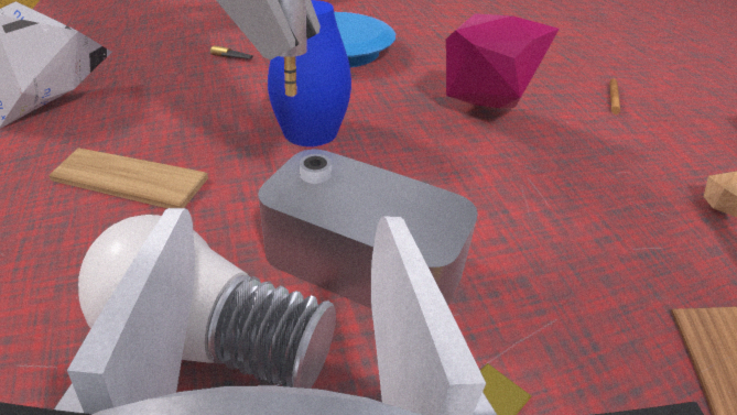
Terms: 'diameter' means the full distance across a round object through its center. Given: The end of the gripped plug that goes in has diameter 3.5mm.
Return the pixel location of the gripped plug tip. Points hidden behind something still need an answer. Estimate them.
(291, 95)
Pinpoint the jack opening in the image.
(315, 162)
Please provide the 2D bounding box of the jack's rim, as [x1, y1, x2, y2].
[309, 159, 321, 166]
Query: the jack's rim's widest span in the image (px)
12
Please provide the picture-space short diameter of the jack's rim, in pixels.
7
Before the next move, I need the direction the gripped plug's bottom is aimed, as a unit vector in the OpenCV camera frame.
[-0.01, 0.77, 0.64]
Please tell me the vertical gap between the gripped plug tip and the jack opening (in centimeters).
2.47
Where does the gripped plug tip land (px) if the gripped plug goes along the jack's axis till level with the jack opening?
(294, 160)
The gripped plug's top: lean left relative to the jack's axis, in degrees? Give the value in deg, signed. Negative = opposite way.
0
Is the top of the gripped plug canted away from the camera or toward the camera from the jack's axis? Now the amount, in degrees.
6° away
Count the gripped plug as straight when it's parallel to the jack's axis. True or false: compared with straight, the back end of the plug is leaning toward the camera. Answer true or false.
false
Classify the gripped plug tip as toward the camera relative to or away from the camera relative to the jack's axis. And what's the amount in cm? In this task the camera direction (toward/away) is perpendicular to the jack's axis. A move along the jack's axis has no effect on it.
0.17 cm away
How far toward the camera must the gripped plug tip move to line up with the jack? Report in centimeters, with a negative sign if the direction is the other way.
0.17
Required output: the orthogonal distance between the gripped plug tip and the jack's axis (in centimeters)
0.71
